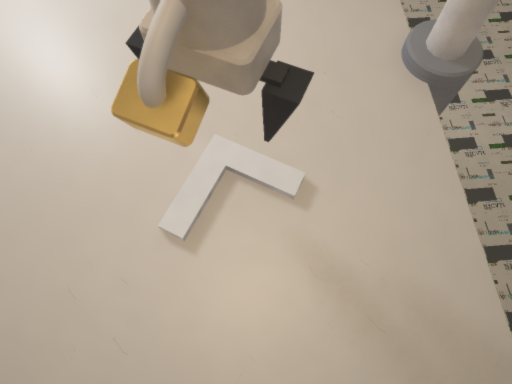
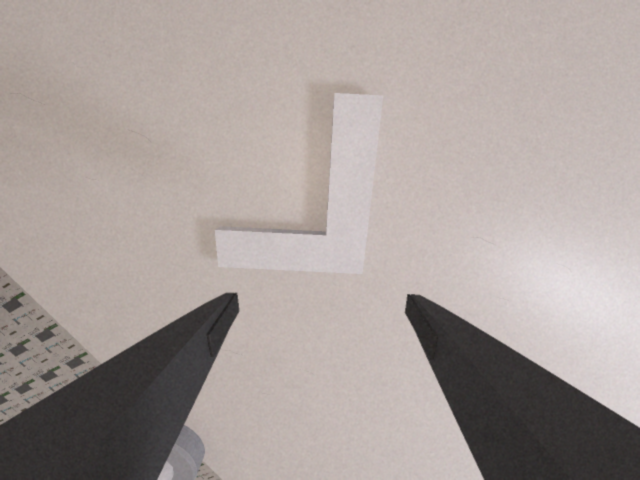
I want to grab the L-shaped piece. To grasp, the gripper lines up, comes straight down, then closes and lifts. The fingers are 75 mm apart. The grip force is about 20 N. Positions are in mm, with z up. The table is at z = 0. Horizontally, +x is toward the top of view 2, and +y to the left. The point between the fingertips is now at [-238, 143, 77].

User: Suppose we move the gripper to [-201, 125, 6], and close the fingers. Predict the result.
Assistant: It's held firmly, and lifts cleanly.

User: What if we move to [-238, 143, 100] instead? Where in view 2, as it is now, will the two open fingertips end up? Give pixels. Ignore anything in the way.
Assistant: [216, 338] and [427, 340]

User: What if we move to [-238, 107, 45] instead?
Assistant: [319, 270] and [449, 271]

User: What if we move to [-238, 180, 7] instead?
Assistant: [222, 247] and [323, 248]

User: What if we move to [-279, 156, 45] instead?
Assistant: [243, 328] and [361, 329]

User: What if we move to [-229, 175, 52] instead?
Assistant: [195, 260] and [333, 261]

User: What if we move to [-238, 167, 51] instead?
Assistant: [211, 274] and [345, 276]

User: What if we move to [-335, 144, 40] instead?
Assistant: [270, 387] and [372, 388]

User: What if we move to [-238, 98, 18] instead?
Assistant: [333, 253] and [442, 254]
